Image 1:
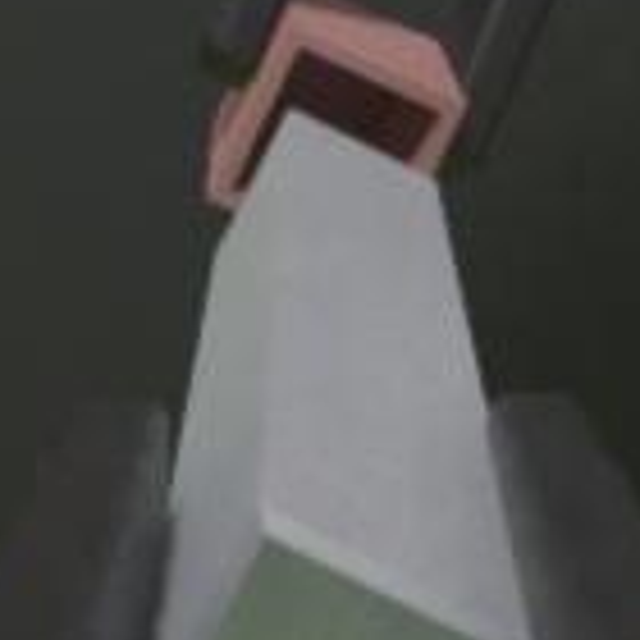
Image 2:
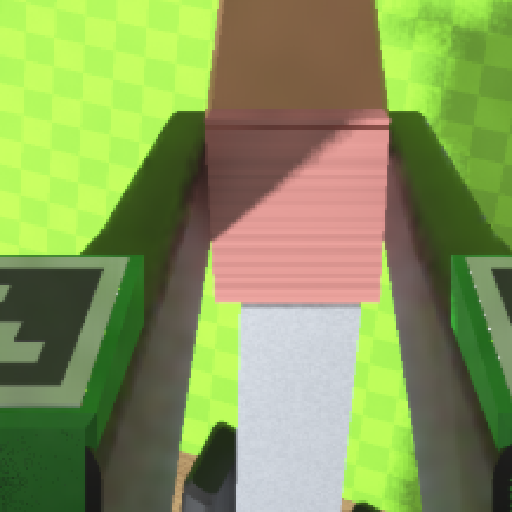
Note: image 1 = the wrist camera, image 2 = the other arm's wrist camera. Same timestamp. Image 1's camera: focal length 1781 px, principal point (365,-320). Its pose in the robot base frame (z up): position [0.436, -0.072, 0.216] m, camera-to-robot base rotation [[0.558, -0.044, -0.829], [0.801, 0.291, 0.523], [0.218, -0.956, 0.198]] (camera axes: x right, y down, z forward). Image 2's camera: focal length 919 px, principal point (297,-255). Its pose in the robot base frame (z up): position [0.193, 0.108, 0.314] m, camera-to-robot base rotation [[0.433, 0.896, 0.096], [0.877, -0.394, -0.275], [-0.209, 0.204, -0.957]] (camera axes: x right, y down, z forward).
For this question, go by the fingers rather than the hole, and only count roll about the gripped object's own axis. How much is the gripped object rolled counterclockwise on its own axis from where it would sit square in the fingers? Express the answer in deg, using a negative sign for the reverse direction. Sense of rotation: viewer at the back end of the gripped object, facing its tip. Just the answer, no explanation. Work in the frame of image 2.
-27
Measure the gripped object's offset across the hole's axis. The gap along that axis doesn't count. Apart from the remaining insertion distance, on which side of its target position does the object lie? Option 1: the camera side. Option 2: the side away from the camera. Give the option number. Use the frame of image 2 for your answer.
2
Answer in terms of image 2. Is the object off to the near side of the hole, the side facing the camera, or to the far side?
far
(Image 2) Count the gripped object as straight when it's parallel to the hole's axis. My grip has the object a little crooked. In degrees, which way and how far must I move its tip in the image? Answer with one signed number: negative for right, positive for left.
2°
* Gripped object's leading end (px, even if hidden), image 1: (325,214)
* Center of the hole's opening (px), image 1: (336,151)
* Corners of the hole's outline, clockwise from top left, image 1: (299,45), (443,112), (373,257), (229,190)
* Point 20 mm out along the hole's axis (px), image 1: (345,207)
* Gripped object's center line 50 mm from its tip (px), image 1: (326,405)
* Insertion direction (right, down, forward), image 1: [-0.06, -0.01, 1.00]
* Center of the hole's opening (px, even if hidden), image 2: (297,229)
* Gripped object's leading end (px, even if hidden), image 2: (299,248)
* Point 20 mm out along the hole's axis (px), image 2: (297,323)
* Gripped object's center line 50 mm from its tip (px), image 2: (288,451)
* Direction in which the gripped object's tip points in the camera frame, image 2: [0.04, -0.91, -0.40]
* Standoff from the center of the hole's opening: 9.5 mm
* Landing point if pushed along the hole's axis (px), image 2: (299,203)
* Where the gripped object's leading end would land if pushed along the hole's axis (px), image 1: (322,187)
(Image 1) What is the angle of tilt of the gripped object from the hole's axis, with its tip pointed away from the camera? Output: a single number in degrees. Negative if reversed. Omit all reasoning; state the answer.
1
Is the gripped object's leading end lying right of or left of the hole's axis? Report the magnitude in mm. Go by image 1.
Left, 2.1 mm
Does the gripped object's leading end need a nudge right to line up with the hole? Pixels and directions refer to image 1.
Yes
